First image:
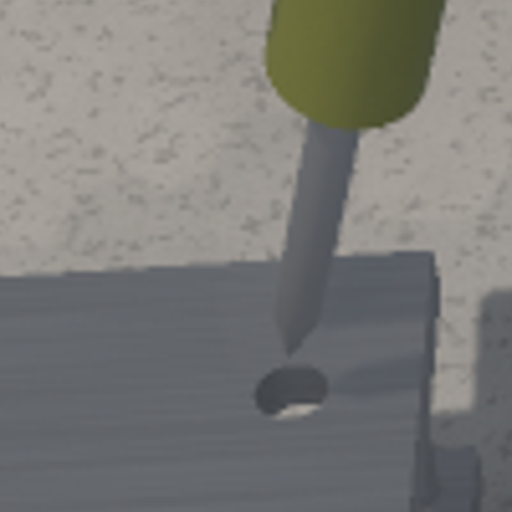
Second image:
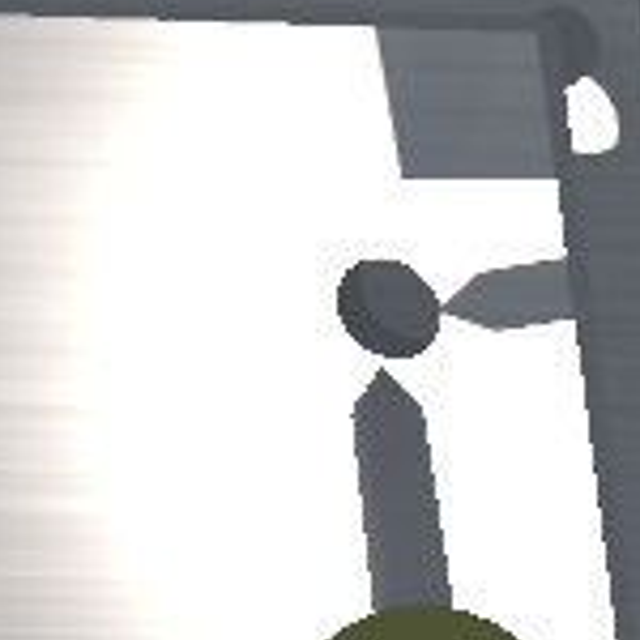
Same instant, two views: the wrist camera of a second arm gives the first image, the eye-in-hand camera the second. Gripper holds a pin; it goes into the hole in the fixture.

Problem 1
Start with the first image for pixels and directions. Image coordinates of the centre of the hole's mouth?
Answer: x=291, y=391

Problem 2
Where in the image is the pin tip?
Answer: x=288, y=352

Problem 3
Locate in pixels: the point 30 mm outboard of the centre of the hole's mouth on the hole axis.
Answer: x=221, y=138

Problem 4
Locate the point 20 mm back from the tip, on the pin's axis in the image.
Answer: x=316, y=217

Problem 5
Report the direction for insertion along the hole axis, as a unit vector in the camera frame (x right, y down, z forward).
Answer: [0.05, 0.67, 0.74]

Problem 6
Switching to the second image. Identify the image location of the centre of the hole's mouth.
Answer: x=388, y=309

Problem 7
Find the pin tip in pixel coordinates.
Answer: x=382, y=372

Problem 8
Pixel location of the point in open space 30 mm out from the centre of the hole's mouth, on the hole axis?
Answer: x=224, y=455

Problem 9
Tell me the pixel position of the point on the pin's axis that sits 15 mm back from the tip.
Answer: x=397, y=486

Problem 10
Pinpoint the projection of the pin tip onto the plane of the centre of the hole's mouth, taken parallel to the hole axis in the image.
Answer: x=414, y=341

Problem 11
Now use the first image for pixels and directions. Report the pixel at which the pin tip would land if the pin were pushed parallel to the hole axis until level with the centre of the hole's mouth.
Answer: x=303, y=407

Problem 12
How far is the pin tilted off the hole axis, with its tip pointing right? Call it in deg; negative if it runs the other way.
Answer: -14

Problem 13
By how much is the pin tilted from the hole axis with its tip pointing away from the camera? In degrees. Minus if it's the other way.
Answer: 15

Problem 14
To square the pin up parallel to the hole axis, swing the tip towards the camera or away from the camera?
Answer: towards

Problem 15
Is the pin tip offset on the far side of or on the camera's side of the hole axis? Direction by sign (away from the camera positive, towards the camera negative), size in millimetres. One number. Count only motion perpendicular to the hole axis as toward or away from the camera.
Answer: -2.3

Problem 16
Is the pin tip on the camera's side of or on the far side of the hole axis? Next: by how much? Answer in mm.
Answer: camera's side, 2.3 mm

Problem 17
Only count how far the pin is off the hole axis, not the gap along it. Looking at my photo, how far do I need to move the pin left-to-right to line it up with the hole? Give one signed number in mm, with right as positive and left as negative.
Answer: -0.7 mm

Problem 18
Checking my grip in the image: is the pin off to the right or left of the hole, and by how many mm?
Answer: Right, 0.7 mm
